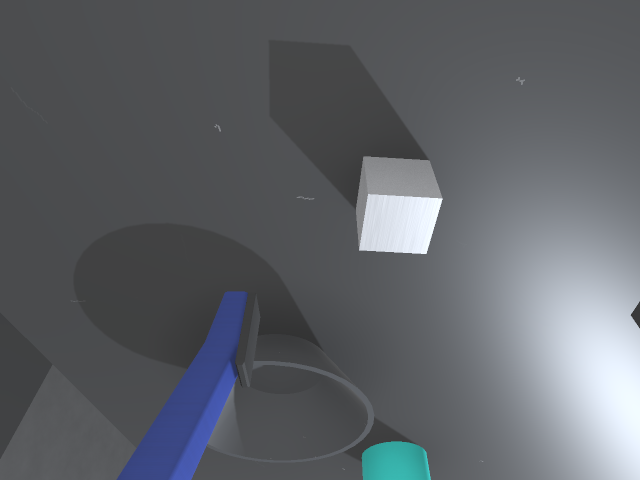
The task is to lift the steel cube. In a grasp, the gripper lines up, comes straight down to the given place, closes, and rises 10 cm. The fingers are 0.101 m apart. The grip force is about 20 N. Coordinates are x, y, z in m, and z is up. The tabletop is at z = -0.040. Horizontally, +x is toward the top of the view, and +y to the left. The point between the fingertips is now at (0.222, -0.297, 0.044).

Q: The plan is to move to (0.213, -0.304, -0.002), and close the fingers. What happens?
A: The fingers miss it, and close on air.
